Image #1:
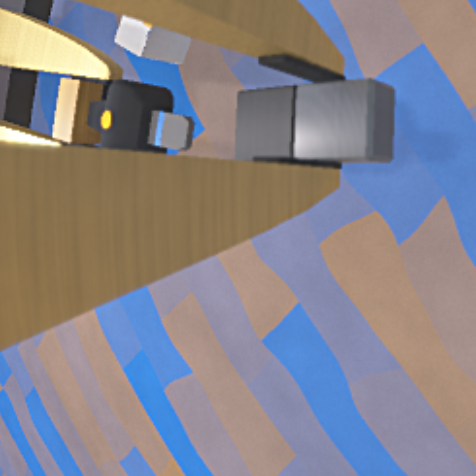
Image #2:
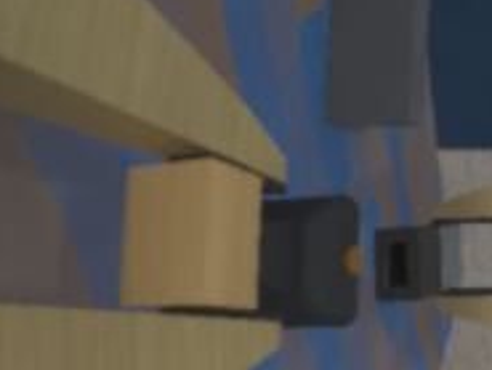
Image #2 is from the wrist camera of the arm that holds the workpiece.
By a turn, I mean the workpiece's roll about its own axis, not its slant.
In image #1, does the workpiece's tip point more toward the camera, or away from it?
toward
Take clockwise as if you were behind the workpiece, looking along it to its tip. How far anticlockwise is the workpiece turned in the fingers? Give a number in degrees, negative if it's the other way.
0.0
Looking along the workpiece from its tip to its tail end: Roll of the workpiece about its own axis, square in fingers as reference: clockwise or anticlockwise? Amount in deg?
0.0°
